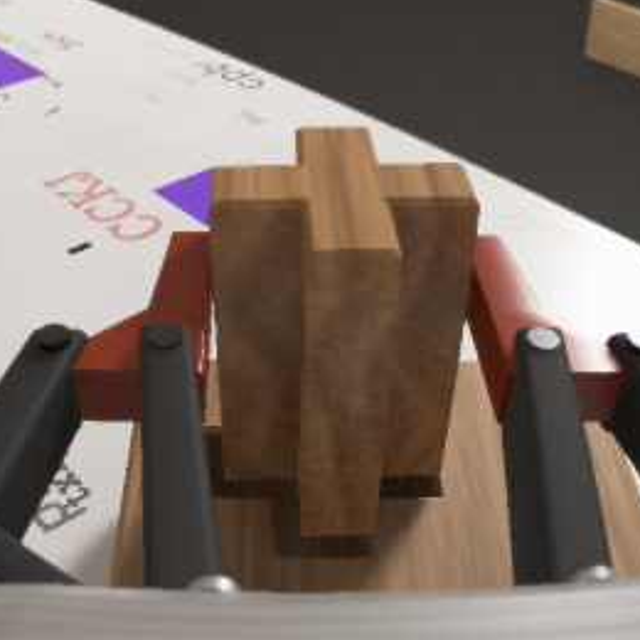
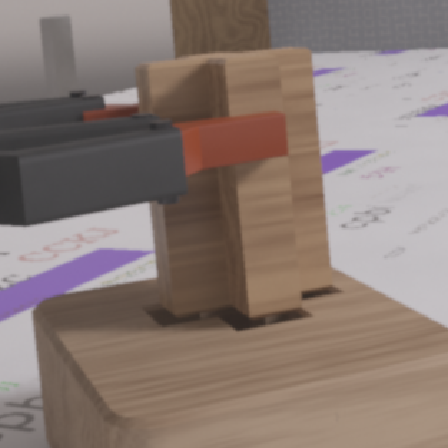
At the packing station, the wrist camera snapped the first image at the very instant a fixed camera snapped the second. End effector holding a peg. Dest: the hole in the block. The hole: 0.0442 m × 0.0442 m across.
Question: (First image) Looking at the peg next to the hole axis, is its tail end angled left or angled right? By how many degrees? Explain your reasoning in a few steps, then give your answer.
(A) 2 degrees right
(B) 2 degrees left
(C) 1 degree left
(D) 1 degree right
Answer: Bottom at (331, 457)
50 mm back along its center line: (340, 232)
If it were straight, that would be at (352, 232)
The difference has a component of 11.6 px left
At about 6.42 px/mm, that's 11.6 / 6.42 = 1.8 mm
Its tail end leans asin(1.8 / 50) = 2° that way, so its bottom points right
Answer: B

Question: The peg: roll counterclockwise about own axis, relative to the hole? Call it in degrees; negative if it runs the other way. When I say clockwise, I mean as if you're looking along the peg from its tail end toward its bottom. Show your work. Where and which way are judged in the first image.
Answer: Across its bottom, its midline runs from (231, 458) to (429, 453)
Matched to the hole, that would run from (231, 458) to (429, 453)
So it's rolled about 0°
Answer: 0
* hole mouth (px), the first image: (317, 462)
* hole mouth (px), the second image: (242, 299)
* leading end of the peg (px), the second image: (247, 298)
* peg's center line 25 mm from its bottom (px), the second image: (237, 197)
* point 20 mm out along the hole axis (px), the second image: (235, 220)
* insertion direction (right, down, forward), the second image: [0.08, 0.99, 0.14]
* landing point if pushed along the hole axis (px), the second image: (247, 301)
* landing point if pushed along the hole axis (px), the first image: (330, 460)
